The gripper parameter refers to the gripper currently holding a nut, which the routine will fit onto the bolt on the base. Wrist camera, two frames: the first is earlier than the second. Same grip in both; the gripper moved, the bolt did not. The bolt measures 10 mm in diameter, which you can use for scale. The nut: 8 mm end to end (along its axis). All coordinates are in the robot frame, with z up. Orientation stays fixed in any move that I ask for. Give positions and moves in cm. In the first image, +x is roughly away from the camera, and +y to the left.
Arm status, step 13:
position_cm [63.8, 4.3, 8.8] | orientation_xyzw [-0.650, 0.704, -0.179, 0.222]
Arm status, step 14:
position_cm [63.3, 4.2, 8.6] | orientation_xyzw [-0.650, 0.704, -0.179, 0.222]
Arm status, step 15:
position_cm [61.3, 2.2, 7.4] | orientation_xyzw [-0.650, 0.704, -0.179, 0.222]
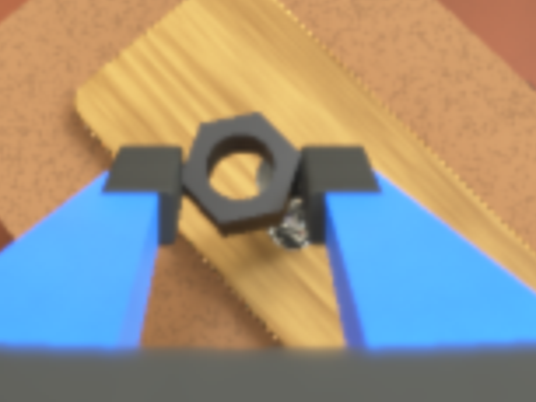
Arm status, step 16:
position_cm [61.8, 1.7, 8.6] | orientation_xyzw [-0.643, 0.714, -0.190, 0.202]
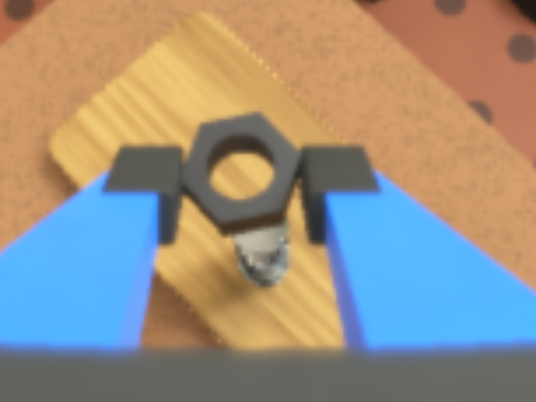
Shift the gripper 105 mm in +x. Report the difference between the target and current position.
[10.5, 0.0, 0.0]
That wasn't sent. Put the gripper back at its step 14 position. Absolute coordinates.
[63.3, 4.2, 8.6]
